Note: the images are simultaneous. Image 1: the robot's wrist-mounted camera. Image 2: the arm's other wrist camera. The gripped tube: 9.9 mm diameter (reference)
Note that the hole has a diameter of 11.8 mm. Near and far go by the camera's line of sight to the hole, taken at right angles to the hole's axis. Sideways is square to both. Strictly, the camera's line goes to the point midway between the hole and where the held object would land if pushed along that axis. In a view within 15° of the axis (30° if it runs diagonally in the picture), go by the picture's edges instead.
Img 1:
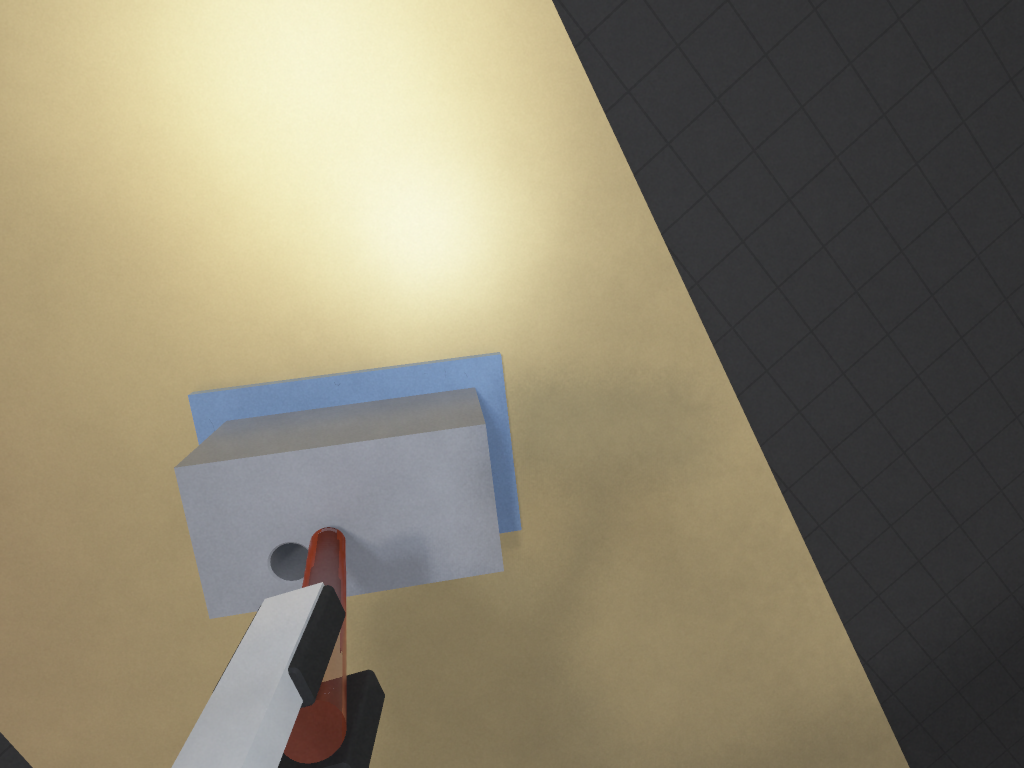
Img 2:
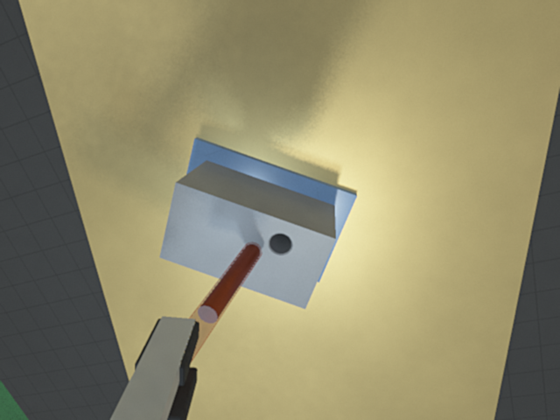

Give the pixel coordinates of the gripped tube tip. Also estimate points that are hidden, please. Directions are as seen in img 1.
[327, 543]
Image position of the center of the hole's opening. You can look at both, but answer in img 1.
[291, 563]
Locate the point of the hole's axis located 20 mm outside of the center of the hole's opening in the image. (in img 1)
[275, 599]
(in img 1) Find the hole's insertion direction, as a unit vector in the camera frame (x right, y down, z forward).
[-0.13, -0.21, 0.97]
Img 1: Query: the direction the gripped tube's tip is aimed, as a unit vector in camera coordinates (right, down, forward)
[-0.25, -0.08, 0.97]
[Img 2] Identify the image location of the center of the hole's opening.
[280, 244]
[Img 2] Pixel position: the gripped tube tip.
[253, 249]
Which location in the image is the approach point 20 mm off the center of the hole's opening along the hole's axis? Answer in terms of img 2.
[274, 263]
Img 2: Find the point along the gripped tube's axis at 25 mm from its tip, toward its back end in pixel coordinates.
[234, 277]
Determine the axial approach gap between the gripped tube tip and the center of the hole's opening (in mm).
4.0
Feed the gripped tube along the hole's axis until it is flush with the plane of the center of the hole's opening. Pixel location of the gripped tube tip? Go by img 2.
[255, 246]
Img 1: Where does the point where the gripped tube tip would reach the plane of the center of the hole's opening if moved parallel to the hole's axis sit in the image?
[329, 537]
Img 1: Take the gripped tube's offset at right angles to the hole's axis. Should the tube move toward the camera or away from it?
away
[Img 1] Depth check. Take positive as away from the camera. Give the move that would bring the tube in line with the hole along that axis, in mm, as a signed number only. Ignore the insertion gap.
+11.1
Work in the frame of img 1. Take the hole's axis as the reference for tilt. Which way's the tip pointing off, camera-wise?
Away from the camera.
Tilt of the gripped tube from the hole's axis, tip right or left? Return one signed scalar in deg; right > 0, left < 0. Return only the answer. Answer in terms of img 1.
-4
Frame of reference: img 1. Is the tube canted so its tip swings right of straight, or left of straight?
Left
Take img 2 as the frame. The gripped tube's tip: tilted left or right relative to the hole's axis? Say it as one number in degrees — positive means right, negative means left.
8
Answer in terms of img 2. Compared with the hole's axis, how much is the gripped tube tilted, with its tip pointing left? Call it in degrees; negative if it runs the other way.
-8
